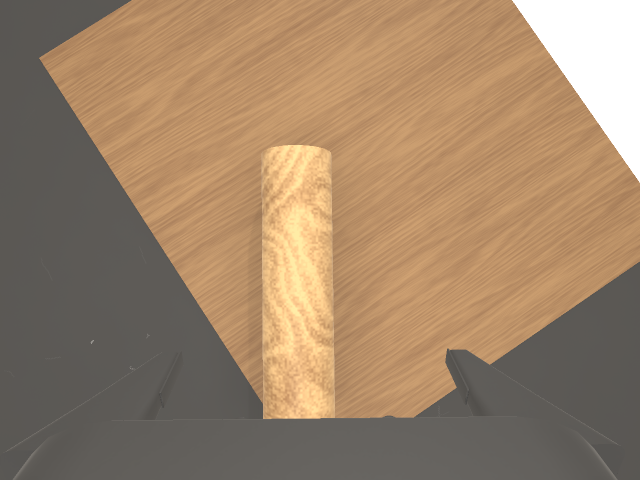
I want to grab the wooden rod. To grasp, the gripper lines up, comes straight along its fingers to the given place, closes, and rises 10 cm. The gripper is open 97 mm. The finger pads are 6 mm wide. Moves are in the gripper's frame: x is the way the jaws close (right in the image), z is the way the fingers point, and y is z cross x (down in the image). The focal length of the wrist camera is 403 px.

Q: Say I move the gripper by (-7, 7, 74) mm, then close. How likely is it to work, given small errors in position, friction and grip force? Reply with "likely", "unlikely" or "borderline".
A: borderline

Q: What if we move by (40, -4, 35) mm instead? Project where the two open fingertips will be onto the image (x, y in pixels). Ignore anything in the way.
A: (295, 298) and (511, 297)

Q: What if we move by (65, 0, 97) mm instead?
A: (342, 250) and (504, 249)
